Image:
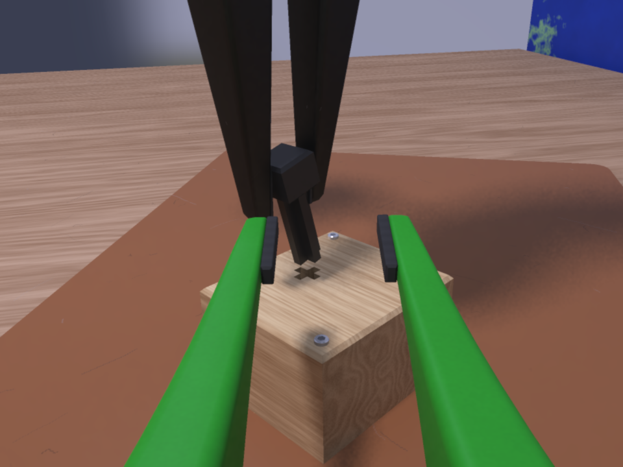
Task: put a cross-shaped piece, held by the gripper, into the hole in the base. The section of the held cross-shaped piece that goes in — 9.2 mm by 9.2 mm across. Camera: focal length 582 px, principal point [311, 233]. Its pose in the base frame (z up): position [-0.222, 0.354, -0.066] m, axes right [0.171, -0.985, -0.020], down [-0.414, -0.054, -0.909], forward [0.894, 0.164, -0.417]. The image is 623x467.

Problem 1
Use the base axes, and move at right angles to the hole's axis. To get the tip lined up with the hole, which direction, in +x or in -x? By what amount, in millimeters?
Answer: +x, 4.2 mm
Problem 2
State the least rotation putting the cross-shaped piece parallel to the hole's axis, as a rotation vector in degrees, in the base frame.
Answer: [9, 12, 0]
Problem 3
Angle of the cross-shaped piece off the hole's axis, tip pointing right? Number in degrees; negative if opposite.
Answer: 11
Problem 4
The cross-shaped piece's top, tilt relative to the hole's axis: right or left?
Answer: left
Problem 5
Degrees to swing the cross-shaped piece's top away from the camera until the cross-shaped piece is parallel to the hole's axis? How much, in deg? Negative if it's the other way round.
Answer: 10
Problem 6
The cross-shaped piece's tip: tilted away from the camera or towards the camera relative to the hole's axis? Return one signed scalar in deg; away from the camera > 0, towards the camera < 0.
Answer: 10
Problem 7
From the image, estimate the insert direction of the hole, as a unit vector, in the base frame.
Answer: [0.00, 0.00, -1.00]
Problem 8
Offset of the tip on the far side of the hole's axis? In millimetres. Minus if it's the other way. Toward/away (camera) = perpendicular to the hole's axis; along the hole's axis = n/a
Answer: -4.3
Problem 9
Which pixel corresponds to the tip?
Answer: [307, 256]
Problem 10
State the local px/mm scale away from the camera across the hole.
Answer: 1.5
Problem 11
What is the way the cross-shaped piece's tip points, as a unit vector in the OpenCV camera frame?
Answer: [0.20, 0.80, 0.57]
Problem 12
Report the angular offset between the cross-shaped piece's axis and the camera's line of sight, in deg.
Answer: 54 deg
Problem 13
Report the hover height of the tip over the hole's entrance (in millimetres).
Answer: 8.5 mm
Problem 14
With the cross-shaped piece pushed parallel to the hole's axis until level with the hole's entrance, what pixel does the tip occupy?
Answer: [308, 279]
